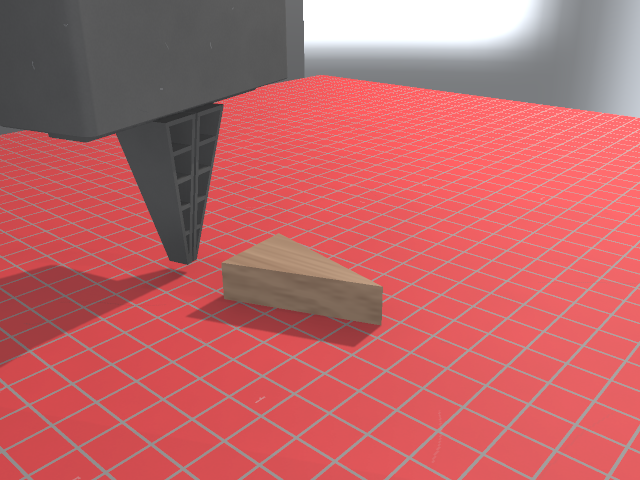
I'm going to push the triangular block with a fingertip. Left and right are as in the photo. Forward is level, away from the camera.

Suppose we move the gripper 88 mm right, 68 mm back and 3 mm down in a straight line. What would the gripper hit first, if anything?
The triangular block
